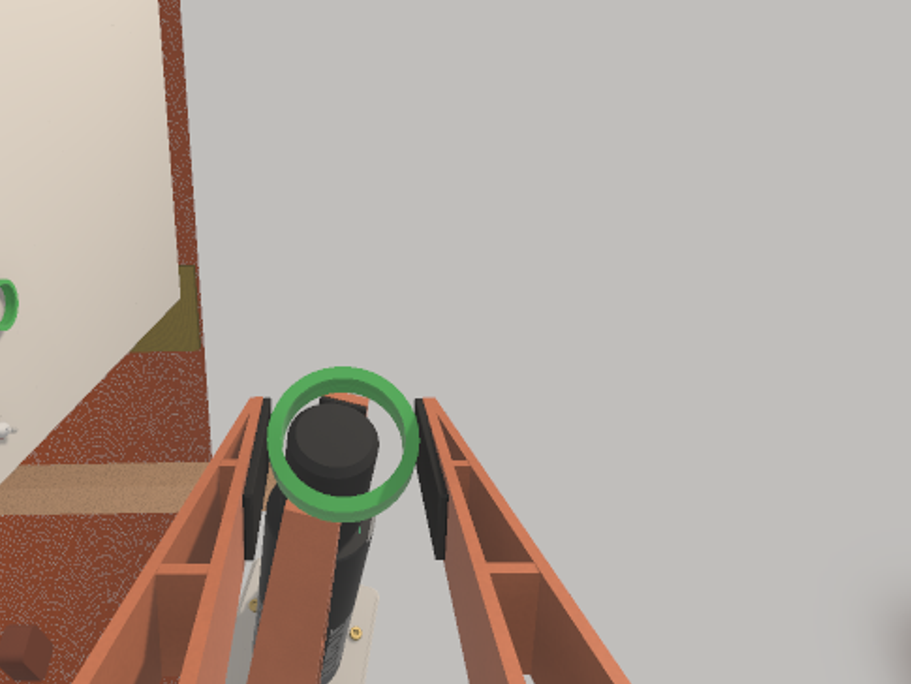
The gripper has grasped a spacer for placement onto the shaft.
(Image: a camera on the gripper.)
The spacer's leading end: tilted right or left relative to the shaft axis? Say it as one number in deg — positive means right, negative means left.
3
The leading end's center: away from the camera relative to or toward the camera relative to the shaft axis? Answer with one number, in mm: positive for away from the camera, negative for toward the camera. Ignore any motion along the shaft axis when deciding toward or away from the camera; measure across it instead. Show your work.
Leading end at (342, 447), shaft at (334, 434)
Gap along the axis ≈ 16.4 mm
Pushed straight on, it lands at (335, 489)
Its miss has a component of 54.1 px toward the camera
Scale that way ≈ 3.21 px/mm
Offset = 54.1 / 3.21 = 16.9 mm
Answer: -16.9
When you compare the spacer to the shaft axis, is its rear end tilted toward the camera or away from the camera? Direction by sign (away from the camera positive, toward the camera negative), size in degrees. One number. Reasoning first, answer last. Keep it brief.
If it were straight, the spacer would be seen about 39° from end-on
It's seen about 22° from end-on
Its rear end leans 39 - 22 = 17° toward the camera, so its leading end points away from the camera
Answer: -17
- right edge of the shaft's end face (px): (372, 441)
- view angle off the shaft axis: 39°
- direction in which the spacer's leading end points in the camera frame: [-0.02, 0.63, 0.77]
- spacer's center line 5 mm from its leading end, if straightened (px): (345, 433)
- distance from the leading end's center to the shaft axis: 17.1 mm
